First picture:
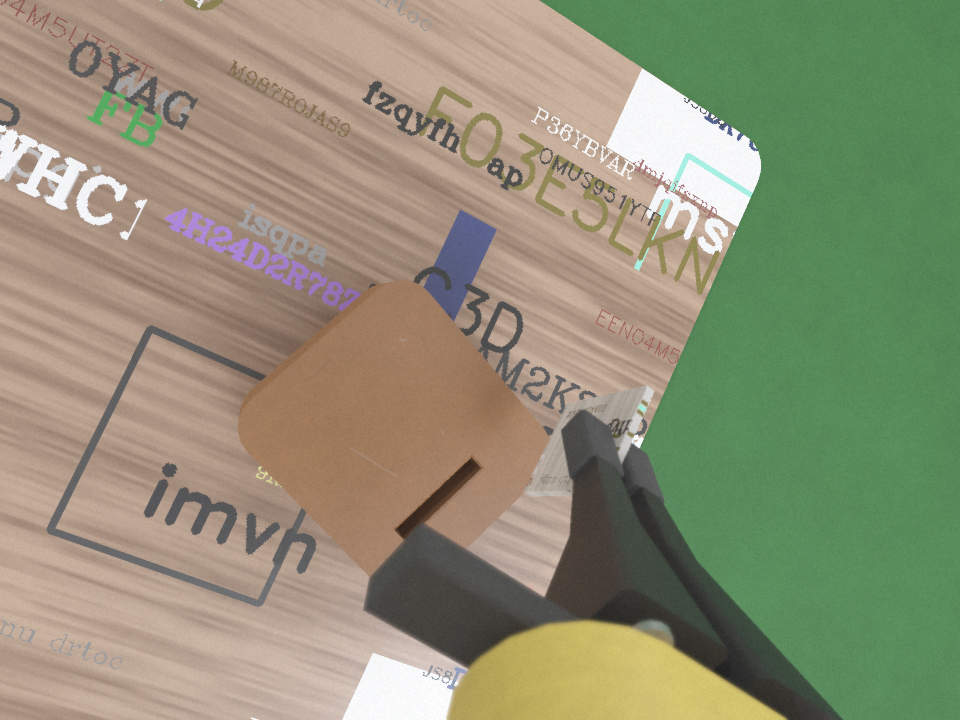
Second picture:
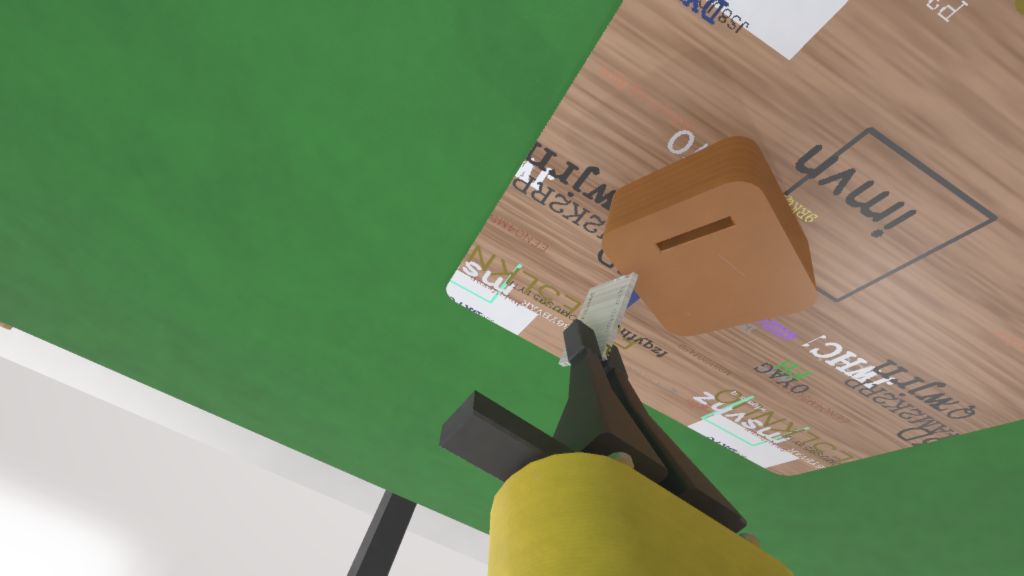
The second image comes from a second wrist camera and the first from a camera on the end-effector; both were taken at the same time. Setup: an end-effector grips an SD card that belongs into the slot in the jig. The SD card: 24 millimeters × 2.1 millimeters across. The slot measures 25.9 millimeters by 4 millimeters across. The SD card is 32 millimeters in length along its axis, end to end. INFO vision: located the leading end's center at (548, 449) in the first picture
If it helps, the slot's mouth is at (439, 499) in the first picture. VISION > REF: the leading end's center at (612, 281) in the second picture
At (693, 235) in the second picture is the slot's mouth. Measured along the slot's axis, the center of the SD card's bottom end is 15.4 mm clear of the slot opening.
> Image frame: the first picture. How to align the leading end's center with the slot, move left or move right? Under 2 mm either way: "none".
left
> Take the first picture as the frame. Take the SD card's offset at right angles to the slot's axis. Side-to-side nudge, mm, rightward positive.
-22.8 mm
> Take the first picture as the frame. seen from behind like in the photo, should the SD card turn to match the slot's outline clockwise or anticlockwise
clockwise
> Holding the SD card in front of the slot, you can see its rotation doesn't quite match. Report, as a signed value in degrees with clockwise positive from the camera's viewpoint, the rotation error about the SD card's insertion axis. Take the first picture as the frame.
-14 degrees
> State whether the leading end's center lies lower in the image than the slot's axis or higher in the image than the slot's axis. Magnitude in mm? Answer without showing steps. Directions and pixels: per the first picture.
higher, 14.0 mm
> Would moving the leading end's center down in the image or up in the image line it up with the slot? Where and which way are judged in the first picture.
down
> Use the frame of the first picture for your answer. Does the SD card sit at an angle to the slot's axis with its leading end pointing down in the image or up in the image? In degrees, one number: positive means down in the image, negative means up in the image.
13
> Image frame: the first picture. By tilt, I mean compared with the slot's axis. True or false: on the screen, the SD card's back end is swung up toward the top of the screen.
True
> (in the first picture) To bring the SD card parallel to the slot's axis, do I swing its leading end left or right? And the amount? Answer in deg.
right, 8 degrees
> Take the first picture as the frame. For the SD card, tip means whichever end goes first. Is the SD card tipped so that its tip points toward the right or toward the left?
Its tip points toward the left.
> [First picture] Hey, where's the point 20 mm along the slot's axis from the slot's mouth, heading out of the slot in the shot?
(459, 520)
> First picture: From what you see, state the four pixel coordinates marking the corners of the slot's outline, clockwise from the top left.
(394, 530), (472, 457), (482, 468), (405, 542)
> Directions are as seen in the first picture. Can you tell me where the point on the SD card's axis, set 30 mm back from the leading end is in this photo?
(622, 439)
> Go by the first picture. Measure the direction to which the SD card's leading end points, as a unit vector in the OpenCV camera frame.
[-0.41, 0.17, 0.90]
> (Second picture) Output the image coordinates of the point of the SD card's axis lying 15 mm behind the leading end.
(598, 317)
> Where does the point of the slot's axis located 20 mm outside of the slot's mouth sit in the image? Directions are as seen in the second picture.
(691, 277)
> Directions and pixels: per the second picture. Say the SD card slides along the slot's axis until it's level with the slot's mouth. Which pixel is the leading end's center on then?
(618, 252)
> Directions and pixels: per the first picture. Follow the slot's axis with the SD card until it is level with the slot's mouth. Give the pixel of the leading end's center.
(526, 438)
